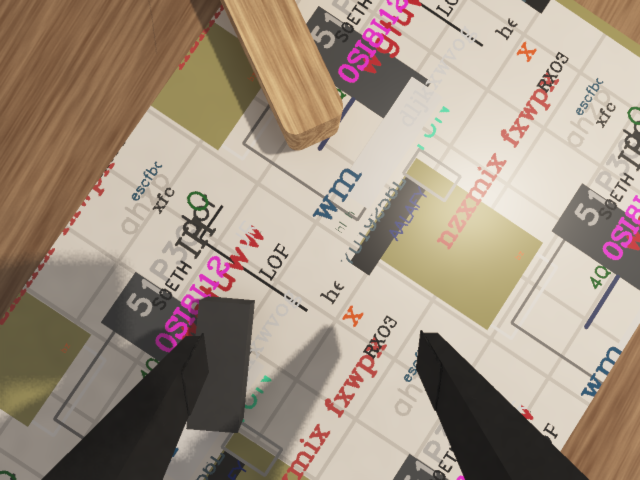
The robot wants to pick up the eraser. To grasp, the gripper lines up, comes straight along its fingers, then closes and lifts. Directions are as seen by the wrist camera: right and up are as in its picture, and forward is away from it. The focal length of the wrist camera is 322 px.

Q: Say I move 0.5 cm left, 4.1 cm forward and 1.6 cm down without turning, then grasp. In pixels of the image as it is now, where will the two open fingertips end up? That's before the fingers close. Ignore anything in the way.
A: (227, 356) and (378, 354)

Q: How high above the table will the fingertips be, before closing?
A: 0.6 cm

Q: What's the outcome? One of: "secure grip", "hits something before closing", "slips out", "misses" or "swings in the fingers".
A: hits something before closing
